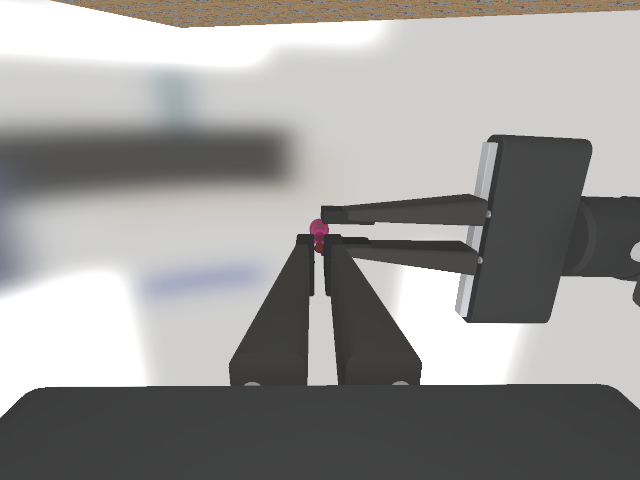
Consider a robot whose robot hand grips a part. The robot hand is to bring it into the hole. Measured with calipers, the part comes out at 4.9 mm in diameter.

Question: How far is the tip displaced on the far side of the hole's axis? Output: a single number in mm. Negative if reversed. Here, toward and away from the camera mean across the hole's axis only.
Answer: 4.0

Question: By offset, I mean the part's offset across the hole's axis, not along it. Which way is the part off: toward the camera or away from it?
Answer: Away from the camera, 4.0 mm.

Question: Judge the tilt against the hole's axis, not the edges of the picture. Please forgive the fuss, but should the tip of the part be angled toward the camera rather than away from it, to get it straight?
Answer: Yes

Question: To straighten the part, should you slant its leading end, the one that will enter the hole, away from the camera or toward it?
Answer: toward

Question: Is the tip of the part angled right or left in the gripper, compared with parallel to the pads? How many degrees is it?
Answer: 1° right

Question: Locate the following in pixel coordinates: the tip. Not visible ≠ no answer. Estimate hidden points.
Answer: (319, 245)

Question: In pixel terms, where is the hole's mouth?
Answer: (319, 237)

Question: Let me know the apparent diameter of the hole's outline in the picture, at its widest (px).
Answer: 10

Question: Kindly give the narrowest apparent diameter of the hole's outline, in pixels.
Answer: 10

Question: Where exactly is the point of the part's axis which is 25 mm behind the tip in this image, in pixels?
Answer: (319, 246)

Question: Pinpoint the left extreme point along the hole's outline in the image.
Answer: (314, 237)

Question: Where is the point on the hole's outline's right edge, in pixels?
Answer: (324, 237)

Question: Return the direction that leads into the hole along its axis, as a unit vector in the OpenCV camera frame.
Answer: [-0.02, -0.29, 0.96]

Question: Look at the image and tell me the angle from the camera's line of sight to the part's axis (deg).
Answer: 1

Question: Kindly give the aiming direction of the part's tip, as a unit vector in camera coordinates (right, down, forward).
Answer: [0.00, 0.00, 1.00]

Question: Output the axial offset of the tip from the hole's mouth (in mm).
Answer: 5.3

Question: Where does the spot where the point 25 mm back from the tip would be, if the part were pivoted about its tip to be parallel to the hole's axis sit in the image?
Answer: (320, 258)

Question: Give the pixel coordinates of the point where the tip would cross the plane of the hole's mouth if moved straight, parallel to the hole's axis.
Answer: (319, 243)
